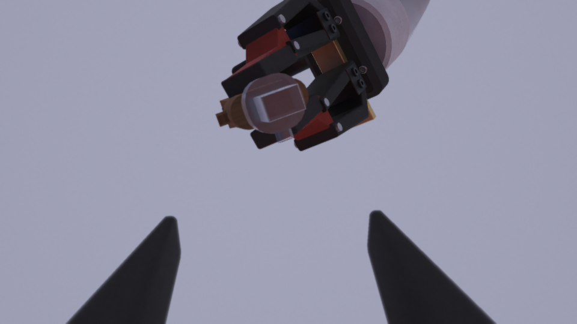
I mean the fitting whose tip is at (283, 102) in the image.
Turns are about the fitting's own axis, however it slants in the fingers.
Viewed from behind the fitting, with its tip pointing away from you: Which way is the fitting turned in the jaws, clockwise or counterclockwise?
counterclockwise
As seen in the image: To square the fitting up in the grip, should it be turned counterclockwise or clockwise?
counterclockwise
